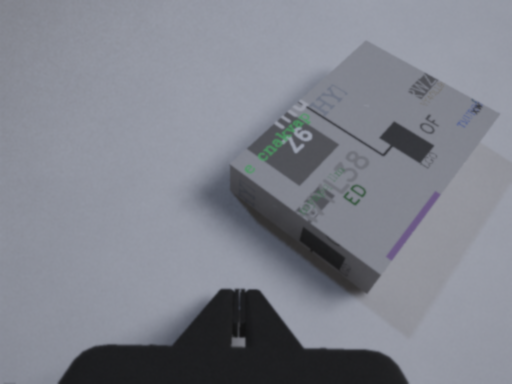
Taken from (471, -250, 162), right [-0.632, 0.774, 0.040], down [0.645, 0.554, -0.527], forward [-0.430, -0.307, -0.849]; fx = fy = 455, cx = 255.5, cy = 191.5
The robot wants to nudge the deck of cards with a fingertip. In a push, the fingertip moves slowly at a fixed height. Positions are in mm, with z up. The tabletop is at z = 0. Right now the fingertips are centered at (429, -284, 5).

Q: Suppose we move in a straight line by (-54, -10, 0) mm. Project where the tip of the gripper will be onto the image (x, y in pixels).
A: (305, 184)

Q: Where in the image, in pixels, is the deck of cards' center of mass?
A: (366, 151)

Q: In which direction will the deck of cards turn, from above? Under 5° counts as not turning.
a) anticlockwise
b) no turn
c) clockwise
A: c
